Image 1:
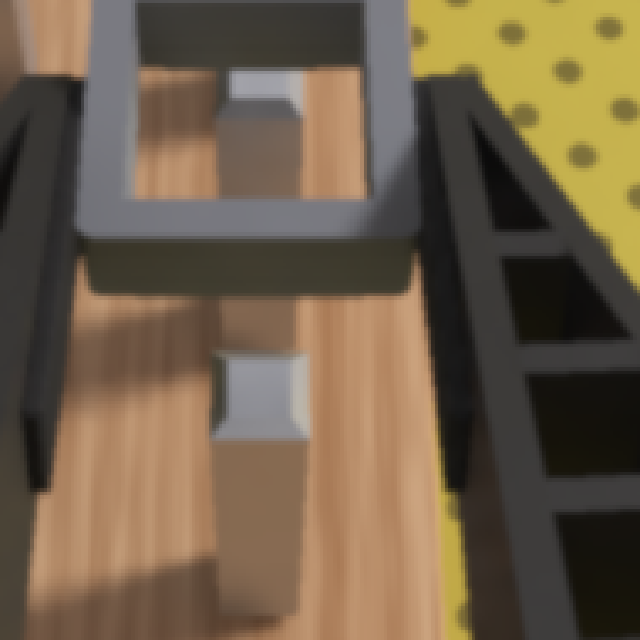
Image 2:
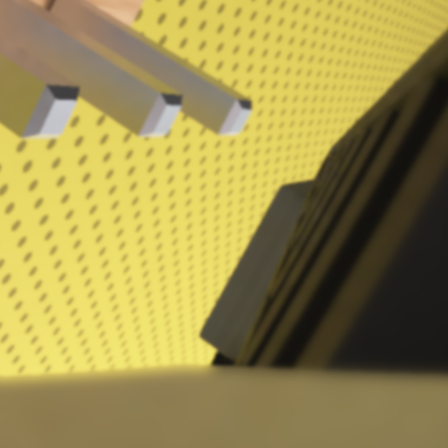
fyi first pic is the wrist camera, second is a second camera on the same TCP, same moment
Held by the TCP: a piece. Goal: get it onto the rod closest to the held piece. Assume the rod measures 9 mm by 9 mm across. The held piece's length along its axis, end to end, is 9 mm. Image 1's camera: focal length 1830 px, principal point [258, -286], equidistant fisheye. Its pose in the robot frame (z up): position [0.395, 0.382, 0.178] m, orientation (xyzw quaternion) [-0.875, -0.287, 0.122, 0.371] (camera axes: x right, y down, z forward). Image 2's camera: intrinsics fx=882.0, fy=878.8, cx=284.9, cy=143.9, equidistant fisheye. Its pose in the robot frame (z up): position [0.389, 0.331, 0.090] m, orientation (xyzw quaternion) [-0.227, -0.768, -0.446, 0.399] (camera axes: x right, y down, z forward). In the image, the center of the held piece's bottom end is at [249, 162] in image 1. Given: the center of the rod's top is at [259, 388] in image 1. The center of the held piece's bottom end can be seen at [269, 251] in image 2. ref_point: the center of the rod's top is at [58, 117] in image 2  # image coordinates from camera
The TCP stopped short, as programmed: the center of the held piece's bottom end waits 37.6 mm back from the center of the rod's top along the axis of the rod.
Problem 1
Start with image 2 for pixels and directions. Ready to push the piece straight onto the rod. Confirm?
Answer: Yes. It's lined up and straight, so slide it straight on.
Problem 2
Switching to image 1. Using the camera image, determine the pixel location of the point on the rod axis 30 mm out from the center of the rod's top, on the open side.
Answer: [259, 226]
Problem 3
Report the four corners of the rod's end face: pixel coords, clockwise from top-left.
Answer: [227, 360], [291, 360], [291, 417], [226, 417]
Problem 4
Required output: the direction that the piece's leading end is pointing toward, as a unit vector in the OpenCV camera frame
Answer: [0.00, 0.72, 0.70]
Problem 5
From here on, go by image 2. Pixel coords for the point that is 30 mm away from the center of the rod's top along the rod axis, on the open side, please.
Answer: [218, 226]
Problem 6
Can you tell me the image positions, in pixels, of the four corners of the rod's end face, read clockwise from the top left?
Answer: [55, 99], [77, 100], [61, 134], [39, 134]
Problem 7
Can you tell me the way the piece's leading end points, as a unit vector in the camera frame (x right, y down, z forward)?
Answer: [-0.82, -0.50, 0.28]
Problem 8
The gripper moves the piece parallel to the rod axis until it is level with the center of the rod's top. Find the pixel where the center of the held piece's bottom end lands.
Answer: [64, 113]
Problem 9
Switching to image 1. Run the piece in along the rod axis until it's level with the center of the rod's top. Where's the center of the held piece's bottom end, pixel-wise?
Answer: [251, 377]
